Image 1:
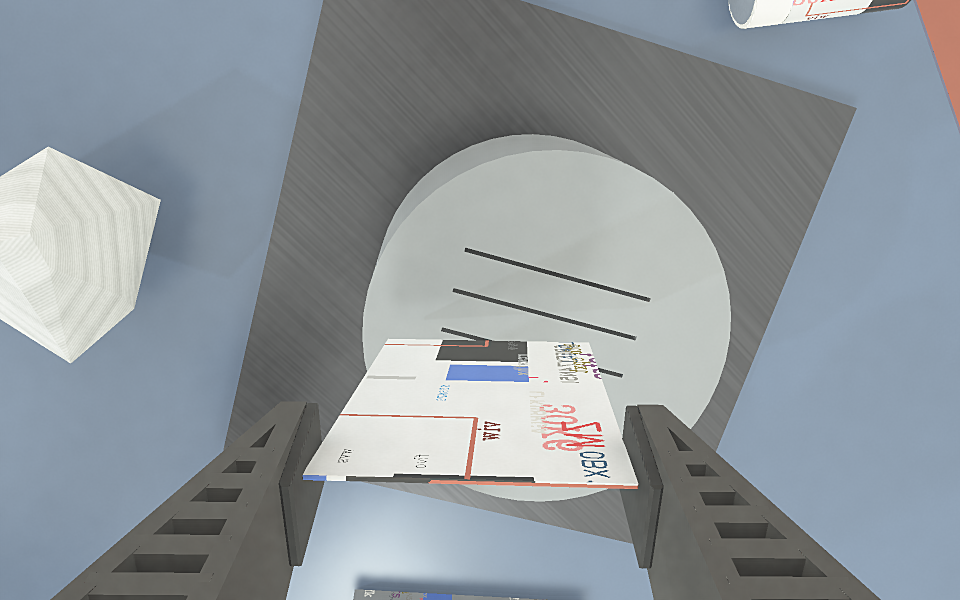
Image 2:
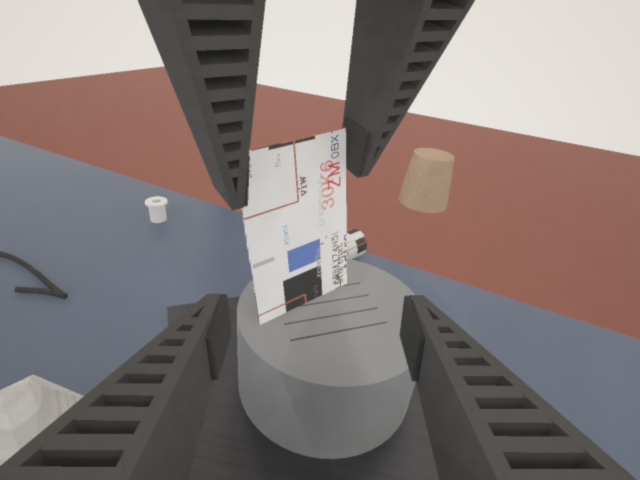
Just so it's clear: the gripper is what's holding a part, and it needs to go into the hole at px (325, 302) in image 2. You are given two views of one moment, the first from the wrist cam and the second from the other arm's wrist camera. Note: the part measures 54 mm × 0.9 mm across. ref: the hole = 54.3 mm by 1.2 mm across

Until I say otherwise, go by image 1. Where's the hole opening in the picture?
(546, 314)
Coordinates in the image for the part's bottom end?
(488, 342)
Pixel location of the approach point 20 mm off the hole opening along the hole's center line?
(556, 338)
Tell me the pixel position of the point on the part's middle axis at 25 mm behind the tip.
(484, 369)
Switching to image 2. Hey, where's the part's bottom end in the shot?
(305, 302)
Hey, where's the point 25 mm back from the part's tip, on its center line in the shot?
(302, 262)
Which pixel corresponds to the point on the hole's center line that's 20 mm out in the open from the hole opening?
(328, 273)
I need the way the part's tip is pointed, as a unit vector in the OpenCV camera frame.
[0.04, 0.86, 0.51]
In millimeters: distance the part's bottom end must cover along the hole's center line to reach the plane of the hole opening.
9.6 mm
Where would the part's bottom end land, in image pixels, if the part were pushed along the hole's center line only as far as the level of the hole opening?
(304, 316)
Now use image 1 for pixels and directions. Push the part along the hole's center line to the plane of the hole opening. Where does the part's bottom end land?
(485, 330)
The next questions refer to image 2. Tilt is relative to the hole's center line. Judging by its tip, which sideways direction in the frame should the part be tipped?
Left
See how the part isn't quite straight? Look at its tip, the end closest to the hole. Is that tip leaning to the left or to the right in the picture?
Right
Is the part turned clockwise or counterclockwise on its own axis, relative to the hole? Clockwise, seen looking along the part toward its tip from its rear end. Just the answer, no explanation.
Counterclockwise
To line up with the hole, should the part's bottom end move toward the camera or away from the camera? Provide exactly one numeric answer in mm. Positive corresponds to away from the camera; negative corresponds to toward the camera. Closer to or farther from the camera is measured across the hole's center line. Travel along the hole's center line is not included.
14.1
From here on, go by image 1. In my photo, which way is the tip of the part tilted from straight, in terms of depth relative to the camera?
Away from the camera
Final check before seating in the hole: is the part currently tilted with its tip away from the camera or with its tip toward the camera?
It is tilted with its tip 6° away from the camera.
